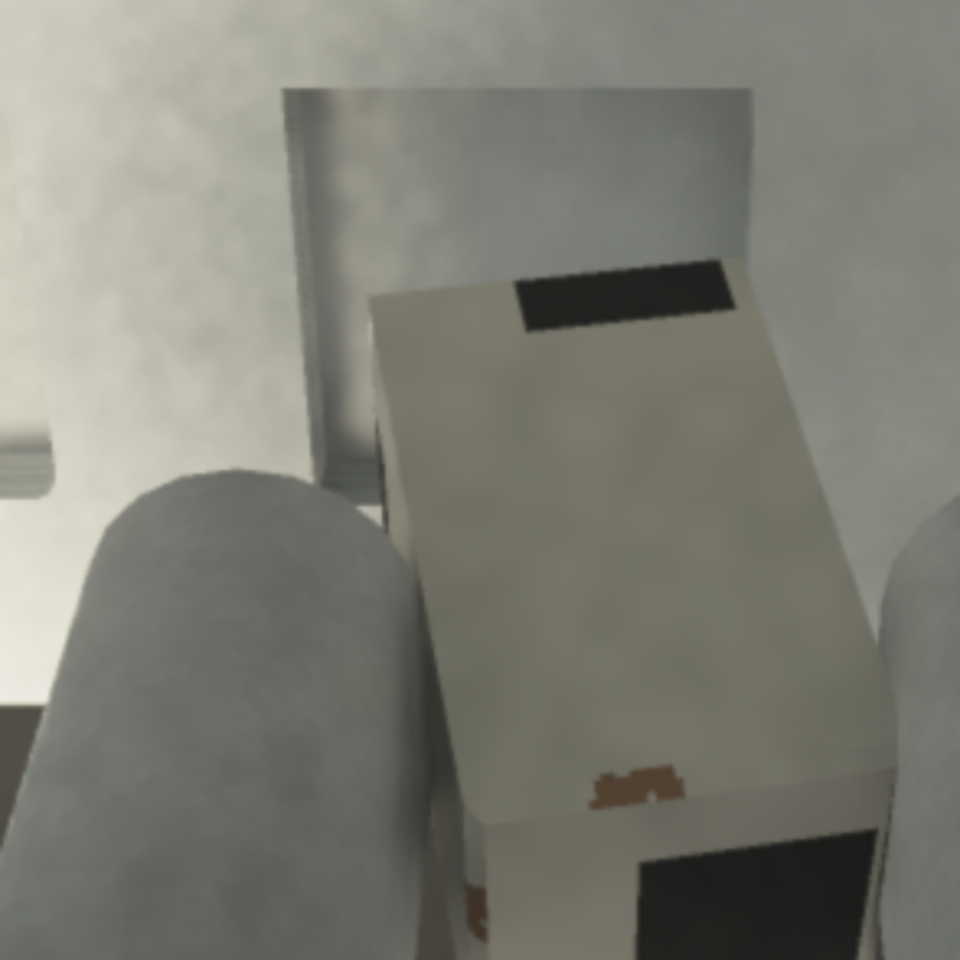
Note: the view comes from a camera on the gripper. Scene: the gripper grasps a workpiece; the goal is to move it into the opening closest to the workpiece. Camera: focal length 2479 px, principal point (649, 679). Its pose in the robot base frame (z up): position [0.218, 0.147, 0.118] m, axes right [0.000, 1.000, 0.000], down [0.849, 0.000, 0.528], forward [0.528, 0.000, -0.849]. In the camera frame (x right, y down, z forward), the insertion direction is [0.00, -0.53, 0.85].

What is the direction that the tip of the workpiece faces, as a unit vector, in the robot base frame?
[-0.29, -0.20, -0.94]
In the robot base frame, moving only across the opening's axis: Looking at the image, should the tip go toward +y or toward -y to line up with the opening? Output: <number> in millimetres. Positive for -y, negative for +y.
1.7
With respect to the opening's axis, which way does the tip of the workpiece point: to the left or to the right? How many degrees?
Left, 13°
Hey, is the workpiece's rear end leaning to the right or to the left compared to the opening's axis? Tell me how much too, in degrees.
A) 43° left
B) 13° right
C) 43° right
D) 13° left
B
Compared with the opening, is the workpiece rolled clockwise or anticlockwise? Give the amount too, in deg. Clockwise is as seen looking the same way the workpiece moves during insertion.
0°
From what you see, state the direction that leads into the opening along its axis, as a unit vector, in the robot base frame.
[0.00, 0.00, -1.00]
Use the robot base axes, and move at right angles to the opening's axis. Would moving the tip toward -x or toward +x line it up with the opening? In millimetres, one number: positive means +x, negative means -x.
-0.2
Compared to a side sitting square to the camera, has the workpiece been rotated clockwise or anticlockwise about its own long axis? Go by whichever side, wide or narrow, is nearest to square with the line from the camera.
Clockwise
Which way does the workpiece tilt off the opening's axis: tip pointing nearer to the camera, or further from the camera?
Nearer
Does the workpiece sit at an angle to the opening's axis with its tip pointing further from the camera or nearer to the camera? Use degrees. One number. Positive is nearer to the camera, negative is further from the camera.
16
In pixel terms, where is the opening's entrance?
(524, 307)
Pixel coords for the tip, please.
(553, 407)
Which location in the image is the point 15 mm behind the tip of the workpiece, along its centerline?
(618, 661)
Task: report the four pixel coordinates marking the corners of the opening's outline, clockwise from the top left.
(281, 87), (754, 87), (745, 506), (315, 506)
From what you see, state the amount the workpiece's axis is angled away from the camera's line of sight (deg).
43°
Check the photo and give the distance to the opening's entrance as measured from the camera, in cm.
11.8 cm
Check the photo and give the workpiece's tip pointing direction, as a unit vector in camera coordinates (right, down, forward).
[-0.20, -0.74, 0.65]
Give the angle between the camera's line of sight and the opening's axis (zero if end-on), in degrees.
24°
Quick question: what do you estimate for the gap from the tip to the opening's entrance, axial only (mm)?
10.5 mm
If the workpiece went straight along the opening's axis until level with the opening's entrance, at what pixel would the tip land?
(560, 310)
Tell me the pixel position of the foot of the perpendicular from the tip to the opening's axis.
(514, 404)
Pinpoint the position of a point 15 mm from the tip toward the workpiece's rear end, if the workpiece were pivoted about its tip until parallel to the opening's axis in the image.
(540, 578)
